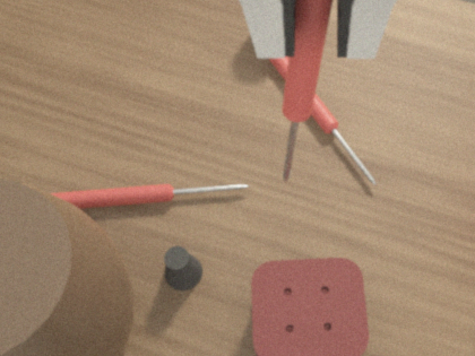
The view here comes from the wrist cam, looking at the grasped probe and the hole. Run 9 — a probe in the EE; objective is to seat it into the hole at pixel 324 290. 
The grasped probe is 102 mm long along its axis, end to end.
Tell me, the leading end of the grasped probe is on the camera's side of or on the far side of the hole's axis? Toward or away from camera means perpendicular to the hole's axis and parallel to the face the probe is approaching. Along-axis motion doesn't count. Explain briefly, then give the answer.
Tip at [285, 182], hole at [324, 290]
Gap along the axis ≈ 63.2 mm
Pushed straight in, it lands at [284, 244]
Its miss has a component of 41.1 px away from the camera
Scale that way ≈ 2.16 px/mm
Offset = 41.1 / 2.16 = 19.0 mm
=> far side

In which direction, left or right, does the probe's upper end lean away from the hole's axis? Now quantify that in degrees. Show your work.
Tip at [285, 182]
50 mm back along its center line: [300, 89]
If it were straight, that would be at [285, 103]
The difference has a component of 12.7 px right
At about 3.55 px/mm, that's 12.7 / 3.55 = 3.6 mm
Its upper end leans asin(3.6 / 50) = 4° that way, so its tip points left
=> right, 4°

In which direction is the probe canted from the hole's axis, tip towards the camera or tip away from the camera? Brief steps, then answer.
Tip at [285, 182]
50 mm back along its center line: [300, 89]
If it were straight, that would be at [285, 103]
The difference has a component of 15.5 px away from the camera
At about 3.0 px/mm, that's 15.5 / 3.0 = 5.2 mm
Its upper end leans asin(5.2 / 50) = 6° that way, so its tip points towards the camera
=> towards
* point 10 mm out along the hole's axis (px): [326, 283]
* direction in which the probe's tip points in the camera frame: [-0.10, 0.47, 0.88]
